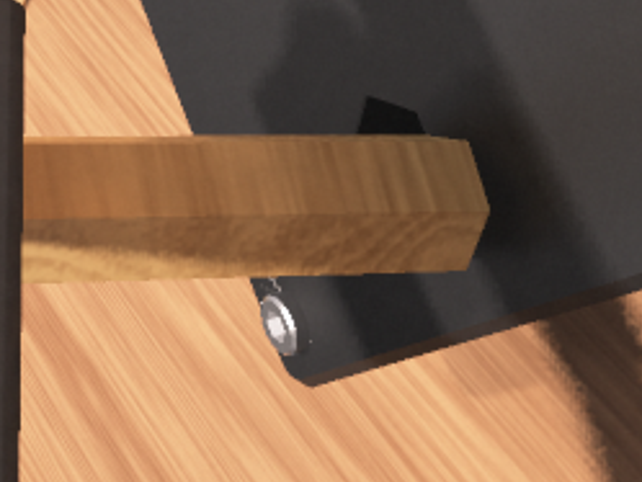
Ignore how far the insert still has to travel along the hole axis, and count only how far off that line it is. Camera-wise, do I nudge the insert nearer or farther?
farther
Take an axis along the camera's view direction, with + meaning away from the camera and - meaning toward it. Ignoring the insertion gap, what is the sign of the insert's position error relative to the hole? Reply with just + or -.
-
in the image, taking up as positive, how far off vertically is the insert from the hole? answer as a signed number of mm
-3 mm
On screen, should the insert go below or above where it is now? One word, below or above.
above
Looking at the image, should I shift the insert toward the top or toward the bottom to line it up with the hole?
Shift it toward the top of the image.
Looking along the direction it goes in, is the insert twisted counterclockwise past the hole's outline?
Yes.
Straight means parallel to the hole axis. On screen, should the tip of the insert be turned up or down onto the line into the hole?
up
